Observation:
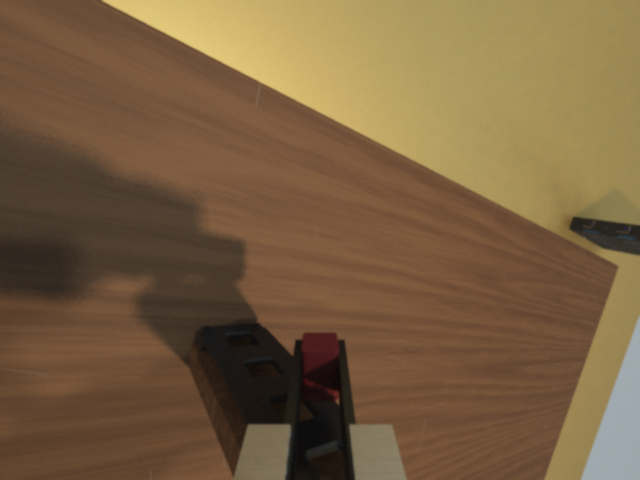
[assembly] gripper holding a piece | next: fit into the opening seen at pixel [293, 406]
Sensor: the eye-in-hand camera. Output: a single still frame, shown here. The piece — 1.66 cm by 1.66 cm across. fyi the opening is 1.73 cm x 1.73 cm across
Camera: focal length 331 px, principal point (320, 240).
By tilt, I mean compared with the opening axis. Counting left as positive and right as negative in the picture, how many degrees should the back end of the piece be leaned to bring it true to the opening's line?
-10°
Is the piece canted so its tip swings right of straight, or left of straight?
Right
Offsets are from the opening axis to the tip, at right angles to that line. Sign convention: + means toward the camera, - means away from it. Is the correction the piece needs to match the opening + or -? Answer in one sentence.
The correction is +.
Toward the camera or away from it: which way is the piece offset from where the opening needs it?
Away
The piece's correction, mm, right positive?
-11 mm
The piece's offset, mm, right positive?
11 mm
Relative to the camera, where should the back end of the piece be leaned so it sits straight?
Away from the camera
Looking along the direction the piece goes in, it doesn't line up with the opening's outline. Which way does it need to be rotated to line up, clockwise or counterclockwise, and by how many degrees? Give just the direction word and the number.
counterclockwise 32
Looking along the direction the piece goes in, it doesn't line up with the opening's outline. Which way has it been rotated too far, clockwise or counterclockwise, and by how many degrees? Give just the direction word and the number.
clockwise 32
